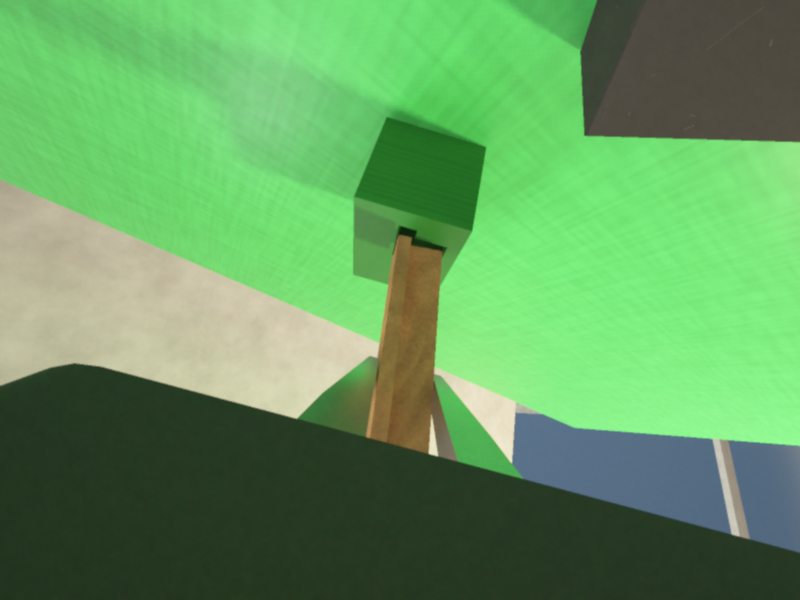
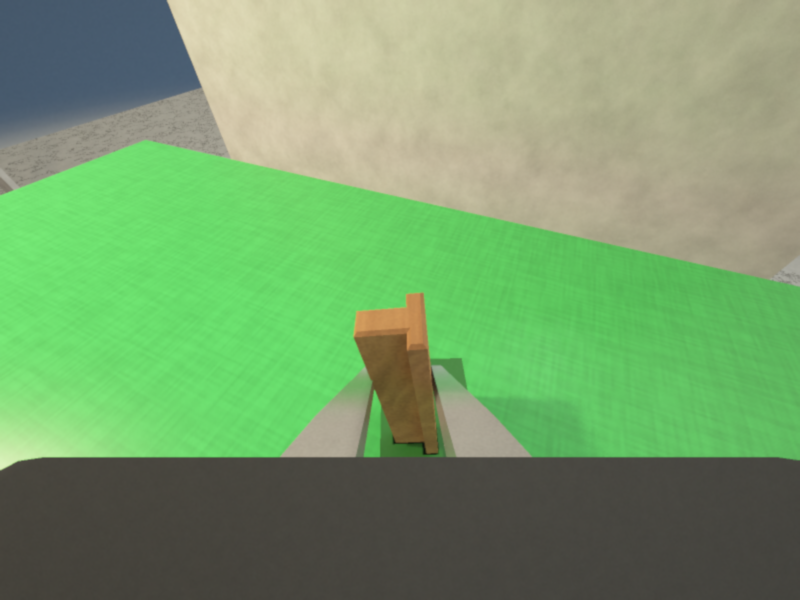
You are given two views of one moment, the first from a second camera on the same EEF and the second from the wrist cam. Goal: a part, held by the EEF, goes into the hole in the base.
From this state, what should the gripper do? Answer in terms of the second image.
Tilt the part's back end 7 deg right, pivoting on its tip. Move the part 2.0 mm away from the camera. Then push it straight in.
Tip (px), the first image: x=417, y=251
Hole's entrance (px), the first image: x=419, y=248
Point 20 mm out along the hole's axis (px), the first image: x=410, y=281
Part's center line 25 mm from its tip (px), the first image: x=412, y=296
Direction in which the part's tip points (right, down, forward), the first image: [0.11, -0.90, 0.43]
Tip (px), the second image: x=416, y=432
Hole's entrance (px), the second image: x=414, y=431
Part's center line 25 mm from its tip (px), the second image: x=412, y=415
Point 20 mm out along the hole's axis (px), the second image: x=416, y=417
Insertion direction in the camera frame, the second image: [0.00, 0.67, 0.74]
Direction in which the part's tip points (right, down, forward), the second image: [0.12, 0.67, 0.73]
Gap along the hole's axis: 3.6 mm
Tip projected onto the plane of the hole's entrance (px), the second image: x=416, y=434
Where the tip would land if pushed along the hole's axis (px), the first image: x=419, y=245
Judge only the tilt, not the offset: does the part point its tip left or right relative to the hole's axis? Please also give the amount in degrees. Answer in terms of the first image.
Left, 7 deg
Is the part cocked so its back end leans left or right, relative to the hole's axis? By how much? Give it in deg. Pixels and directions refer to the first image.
Right, 7 deg
